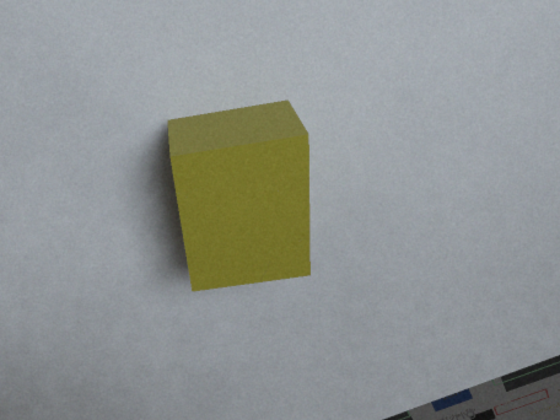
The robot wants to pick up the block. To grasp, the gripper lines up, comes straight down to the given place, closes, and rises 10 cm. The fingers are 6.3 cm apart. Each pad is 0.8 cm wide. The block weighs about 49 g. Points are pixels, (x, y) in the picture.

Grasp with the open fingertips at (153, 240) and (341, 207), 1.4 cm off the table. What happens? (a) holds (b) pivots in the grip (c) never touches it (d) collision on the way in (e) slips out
a
